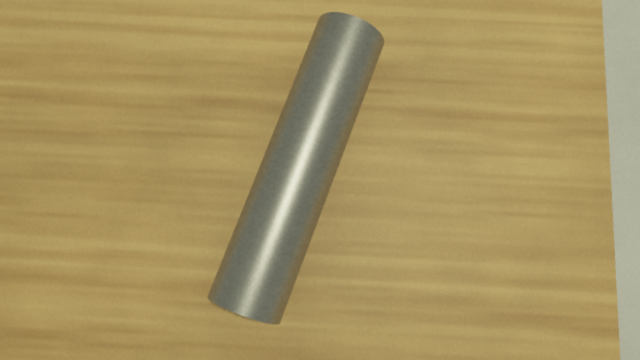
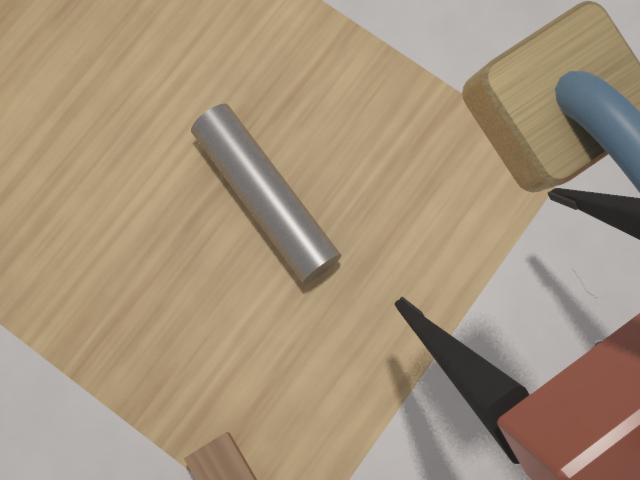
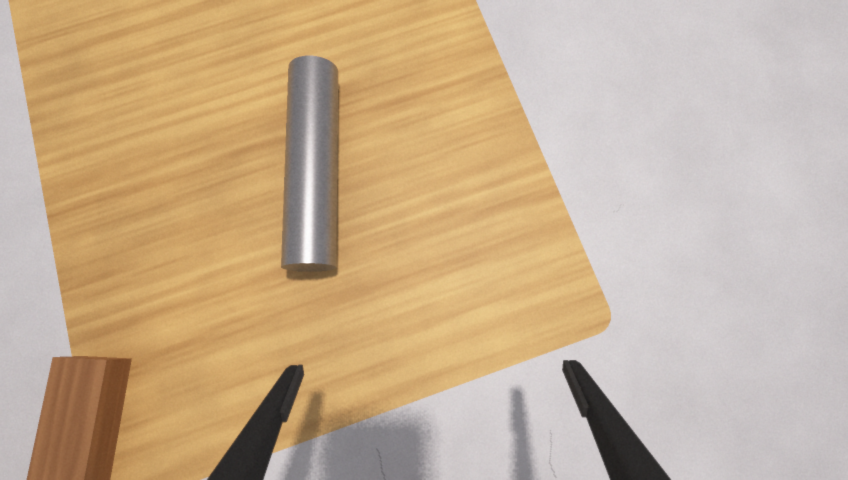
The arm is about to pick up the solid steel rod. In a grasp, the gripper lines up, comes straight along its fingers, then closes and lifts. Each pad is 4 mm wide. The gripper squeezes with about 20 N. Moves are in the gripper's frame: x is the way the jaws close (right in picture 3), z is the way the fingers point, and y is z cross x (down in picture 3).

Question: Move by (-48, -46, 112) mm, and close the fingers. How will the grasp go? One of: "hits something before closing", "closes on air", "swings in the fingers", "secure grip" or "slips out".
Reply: secure grip

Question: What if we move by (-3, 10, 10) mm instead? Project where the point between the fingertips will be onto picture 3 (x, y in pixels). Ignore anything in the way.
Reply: (423, 371)
